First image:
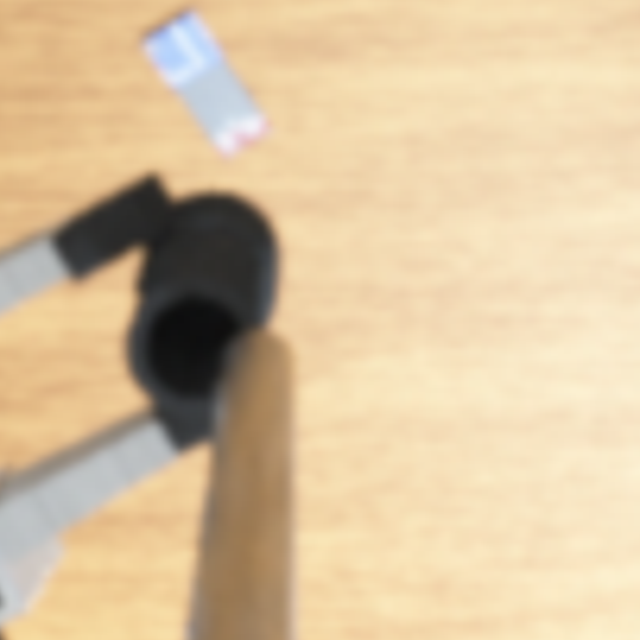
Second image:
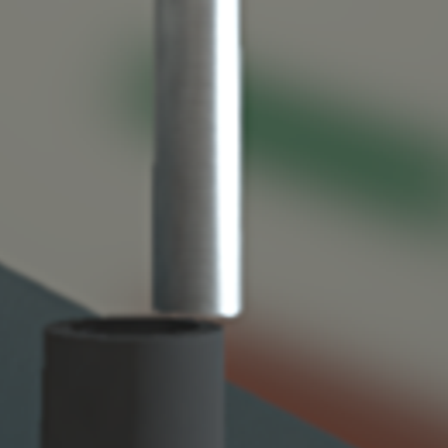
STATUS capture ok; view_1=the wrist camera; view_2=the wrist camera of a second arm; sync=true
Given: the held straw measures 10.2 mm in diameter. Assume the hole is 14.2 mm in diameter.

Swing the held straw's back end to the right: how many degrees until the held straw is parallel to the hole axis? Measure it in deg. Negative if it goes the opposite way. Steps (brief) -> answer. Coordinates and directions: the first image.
Tip at (260, 368)
50 mm back along its center line: (250, 503)
If it were straight, that would be at (250, 503)
The difference has a component of 0.0 px to the right
At about 9.33 px/mm, that's 0.0 / 9.33 = 0.0 mm
Its back end leans asin(0.0 / 50) = 0° that way
Answer: 0
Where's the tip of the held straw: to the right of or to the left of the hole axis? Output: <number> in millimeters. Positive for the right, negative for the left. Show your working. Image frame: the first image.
Tip at (260, 368), hole at (194, 348)
Gap along the axis ≈ 1.0 mm
Pushed straight in, it lands at (261, 365)
Its miss has a component of 68.1 px to the right
Scale that way ≈ 7.45 px/mm
Offset = 68.1 / 7.45 = 9.1 mm
Answer: 9.1
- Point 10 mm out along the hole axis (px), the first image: (190, 369)
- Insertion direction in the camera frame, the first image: [0.02, 0.00, 1.00]
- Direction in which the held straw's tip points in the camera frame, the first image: [0.02, 0.00, 1.00]
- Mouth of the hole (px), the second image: (134, 326)
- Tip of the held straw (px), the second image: (196, 309)
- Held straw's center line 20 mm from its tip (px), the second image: (196, 129)
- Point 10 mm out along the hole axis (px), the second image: (135, 228)
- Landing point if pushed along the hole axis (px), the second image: (196, 318)
